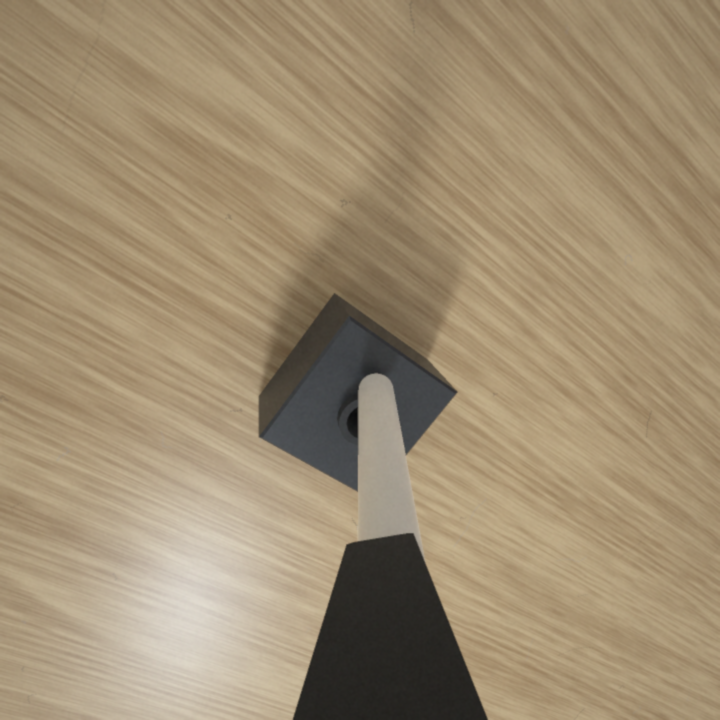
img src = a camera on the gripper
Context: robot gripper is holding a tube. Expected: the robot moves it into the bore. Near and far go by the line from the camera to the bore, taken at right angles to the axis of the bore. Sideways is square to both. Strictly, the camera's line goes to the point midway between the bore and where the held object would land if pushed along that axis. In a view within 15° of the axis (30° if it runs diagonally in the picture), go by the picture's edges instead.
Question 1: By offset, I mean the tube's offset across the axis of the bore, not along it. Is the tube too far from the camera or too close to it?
Too close to the camera, by 9.9 mm.
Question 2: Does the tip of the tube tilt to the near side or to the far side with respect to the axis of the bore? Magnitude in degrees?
Far side, 7°
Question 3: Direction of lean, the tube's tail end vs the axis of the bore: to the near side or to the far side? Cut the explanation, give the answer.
Near side
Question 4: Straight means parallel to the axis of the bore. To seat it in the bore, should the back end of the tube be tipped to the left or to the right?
right
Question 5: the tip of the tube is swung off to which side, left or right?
right
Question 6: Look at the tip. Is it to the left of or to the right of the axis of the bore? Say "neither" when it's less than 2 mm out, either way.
Right
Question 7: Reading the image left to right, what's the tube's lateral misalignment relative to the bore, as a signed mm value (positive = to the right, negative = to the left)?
+7.9 mm
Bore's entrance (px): [365, 422]
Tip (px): [375, 390]
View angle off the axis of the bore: 29°
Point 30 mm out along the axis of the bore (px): [386, 469]
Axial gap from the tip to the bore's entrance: 1.3 mm
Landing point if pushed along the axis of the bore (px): [375, 388]
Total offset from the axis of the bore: 12.6 mm
